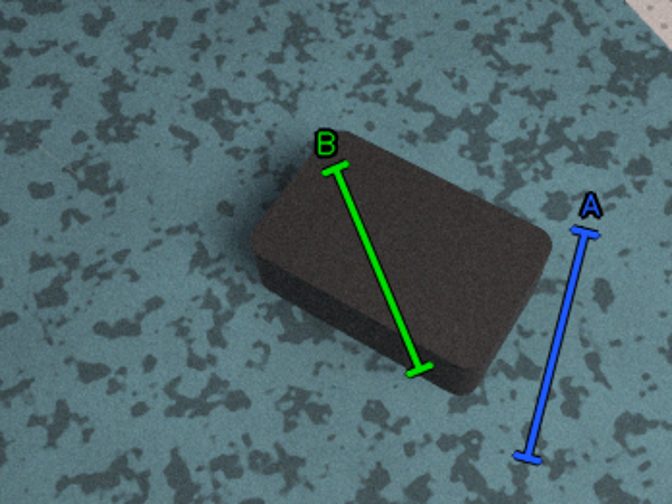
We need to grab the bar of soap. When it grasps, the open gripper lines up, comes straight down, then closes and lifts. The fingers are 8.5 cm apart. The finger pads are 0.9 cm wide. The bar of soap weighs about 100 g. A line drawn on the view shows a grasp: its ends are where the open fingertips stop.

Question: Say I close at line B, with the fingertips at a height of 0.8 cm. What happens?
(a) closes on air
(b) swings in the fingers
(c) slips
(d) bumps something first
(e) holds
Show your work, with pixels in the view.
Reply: Open fingertips: [335, 168] and [419, 369]
Way in: a finger hits the bar of soap at [342, 135].
Answer: d
